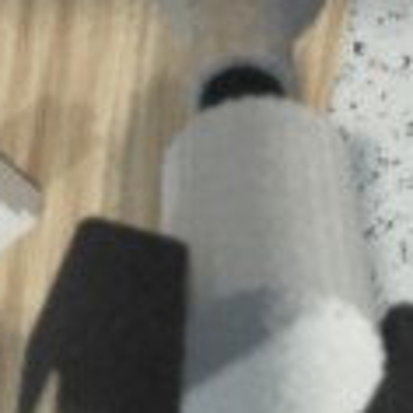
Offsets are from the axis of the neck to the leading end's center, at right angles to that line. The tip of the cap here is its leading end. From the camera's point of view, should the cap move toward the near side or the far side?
Toward the near side.
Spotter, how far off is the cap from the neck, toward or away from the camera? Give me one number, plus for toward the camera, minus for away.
-0.9 mm
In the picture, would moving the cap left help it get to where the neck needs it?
Yes
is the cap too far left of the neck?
no
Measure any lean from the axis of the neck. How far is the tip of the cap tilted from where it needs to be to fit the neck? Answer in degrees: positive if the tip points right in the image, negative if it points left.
-2°
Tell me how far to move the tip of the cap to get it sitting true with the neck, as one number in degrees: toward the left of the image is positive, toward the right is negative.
-2°
